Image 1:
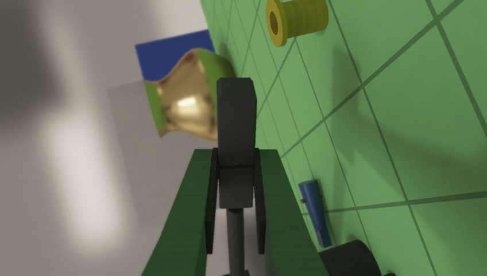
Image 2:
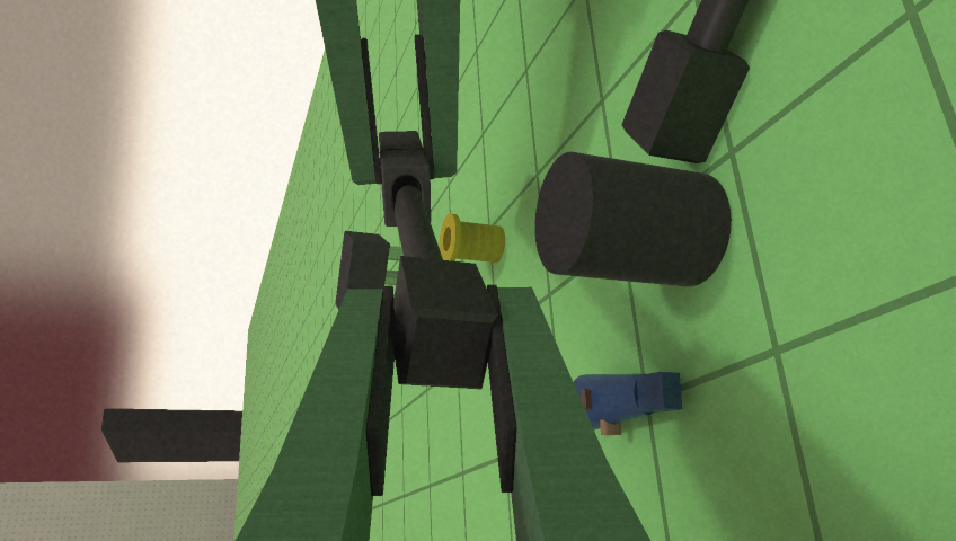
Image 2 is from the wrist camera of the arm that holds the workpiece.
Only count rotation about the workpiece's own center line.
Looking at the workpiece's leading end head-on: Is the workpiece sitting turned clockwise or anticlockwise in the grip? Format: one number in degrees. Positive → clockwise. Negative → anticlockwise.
-10
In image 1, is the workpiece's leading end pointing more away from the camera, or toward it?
Toward
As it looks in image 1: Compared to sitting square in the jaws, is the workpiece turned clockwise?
No
